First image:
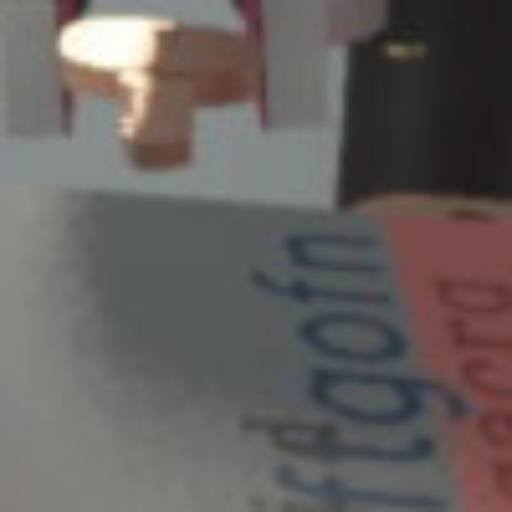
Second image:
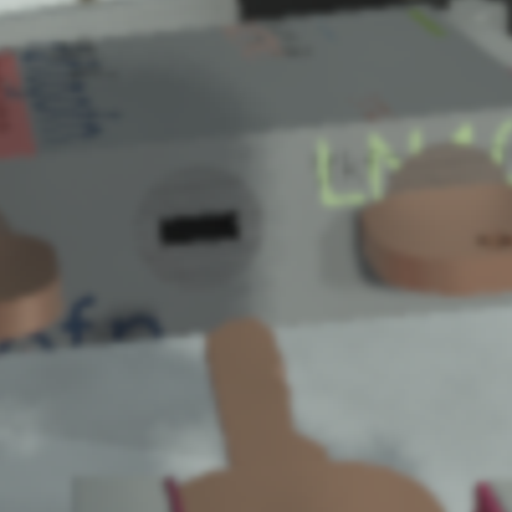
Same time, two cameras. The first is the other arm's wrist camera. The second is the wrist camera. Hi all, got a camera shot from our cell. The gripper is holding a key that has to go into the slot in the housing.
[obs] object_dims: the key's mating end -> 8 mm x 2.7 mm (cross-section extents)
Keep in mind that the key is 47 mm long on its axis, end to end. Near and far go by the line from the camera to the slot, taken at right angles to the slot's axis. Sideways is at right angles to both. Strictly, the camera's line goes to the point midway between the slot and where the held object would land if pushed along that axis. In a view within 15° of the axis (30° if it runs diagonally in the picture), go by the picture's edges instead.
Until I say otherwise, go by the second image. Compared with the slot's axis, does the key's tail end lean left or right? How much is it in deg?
left, 5°

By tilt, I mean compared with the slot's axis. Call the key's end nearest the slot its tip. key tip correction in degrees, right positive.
-5

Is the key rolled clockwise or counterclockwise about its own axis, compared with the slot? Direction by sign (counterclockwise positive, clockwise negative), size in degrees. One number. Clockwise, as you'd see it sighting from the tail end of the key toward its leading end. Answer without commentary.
-1

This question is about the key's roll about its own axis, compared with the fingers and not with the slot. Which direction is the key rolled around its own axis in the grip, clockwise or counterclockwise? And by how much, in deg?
counterclockwise, 6°

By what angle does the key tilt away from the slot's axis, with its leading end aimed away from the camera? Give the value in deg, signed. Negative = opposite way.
-5

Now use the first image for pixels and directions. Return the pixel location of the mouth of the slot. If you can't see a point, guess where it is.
(150, 309)

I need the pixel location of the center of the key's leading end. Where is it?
(148, 157)

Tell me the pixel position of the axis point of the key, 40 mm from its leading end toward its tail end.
(161, 52)

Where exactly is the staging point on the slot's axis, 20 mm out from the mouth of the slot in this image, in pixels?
(148, 201)

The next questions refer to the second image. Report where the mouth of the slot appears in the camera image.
(199, 228)

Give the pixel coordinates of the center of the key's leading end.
(245, 331)

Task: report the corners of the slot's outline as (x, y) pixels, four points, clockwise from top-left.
(158, 217), (238, 209), (240, 239), (160, 247)

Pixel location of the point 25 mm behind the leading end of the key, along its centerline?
(284, 482)

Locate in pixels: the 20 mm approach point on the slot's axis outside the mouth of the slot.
(228, 294)

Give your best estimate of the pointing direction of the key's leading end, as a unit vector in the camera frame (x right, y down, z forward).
[0.04, -0.32, 0.95]

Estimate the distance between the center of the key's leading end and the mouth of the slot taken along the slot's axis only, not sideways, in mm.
29.7 mm

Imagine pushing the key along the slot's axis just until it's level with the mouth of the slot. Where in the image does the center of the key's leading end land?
(198, 229)

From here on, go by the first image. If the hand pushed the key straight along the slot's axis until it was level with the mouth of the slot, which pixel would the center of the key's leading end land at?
(150, 309)

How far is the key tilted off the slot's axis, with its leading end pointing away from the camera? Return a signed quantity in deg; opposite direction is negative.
-7

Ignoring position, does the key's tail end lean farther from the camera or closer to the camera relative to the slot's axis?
farther
